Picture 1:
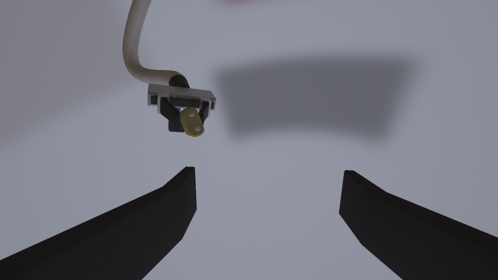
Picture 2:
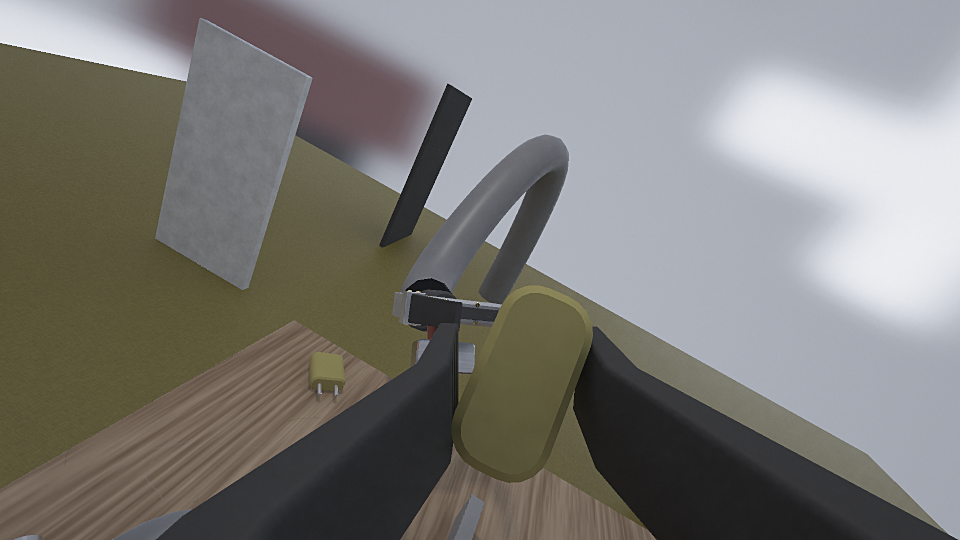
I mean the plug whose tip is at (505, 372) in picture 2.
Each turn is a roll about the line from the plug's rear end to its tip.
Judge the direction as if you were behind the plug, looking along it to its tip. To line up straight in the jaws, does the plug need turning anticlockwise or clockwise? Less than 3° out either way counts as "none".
Anticlockwise
